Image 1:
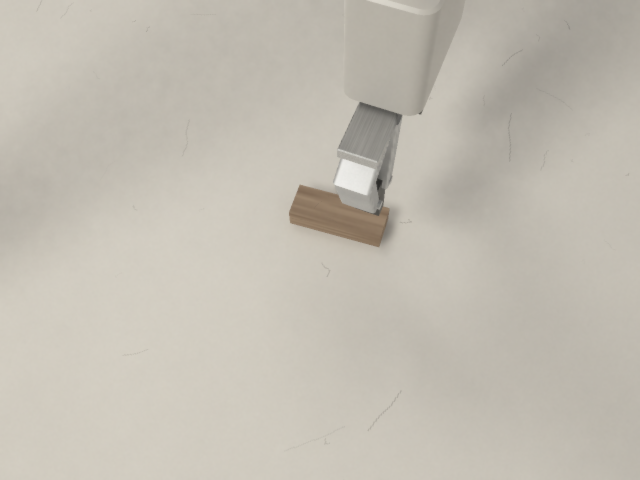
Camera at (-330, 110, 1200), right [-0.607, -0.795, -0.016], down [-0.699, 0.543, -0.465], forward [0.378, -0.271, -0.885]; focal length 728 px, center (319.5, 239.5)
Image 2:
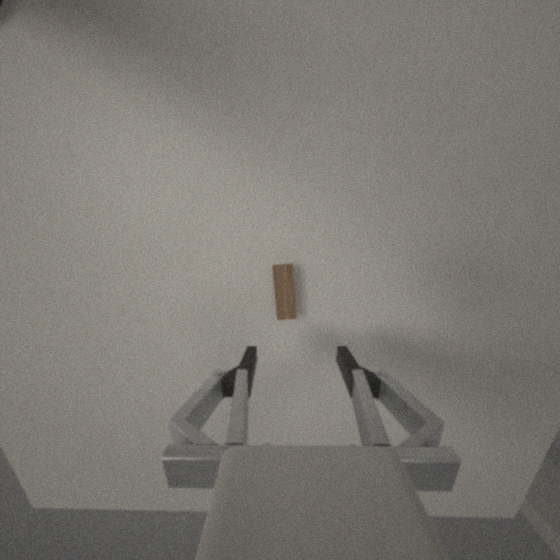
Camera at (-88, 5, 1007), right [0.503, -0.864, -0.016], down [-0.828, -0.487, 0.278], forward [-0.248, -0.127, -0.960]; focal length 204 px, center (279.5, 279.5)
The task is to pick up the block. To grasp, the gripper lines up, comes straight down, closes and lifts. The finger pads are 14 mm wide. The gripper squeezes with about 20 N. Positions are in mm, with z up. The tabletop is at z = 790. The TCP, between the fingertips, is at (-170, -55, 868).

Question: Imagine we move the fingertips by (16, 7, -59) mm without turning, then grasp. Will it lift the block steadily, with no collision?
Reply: No

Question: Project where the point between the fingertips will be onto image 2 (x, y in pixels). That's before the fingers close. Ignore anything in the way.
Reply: (295, 303)

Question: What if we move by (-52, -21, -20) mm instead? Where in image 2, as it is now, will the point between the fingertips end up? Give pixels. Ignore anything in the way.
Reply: (286, 390)

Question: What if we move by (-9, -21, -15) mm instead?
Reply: (310, 360)

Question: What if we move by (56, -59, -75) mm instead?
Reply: (363, 297)

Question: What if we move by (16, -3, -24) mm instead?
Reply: (306, 324)

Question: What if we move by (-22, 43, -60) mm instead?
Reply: (248, 316)

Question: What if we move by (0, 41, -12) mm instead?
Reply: (253, 322)

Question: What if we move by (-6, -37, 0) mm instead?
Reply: (331, 378)
